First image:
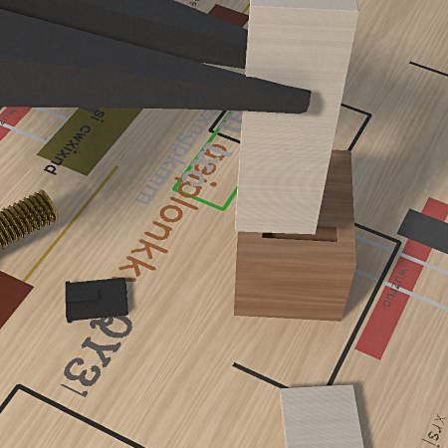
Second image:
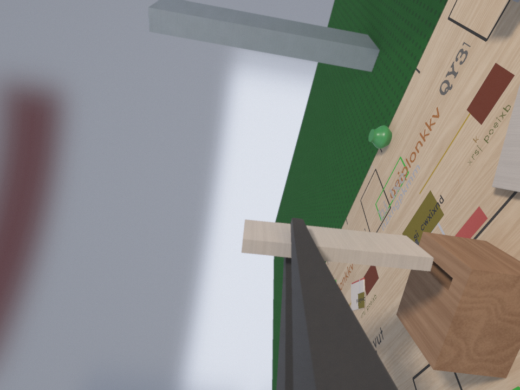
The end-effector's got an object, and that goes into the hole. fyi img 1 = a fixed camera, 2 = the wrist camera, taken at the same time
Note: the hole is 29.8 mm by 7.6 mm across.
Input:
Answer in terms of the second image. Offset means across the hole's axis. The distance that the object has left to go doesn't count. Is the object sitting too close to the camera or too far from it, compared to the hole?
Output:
Too close
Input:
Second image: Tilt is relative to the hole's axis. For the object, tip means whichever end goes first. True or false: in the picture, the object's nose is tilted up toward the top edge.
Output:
True
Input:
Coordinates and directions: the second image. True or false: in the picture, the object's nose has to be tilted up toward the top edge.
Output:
False
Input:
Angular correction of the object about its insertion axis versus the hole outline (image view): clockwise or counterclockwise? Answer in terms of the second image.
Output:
clockwise
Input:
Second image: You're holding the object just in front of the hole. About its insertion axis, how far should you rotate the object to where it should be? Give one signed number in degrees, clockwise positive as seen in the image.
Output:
+2°
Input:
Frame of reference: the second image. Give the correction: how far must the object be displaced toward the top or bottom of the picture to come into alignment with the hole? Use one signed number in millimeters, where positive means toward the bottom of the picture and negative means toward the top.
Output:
+8 mm
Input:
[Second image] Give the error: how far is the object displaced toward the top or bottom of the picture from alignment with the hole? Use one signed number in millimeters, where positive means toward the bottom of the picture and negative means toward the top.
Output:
-8 mm
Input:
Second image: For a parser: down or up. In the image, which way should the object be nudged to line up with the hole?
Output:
down
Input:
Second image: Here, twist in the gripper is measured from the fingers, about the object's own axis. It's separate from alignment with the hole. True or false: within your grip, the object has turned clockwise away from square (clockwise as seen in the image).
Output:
False
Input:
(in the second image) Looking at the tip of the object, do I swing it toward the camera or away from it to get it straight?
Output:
Away
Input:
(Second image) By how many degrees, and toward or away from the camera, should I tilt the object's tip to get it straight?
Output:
2 degrees, away from the camera.
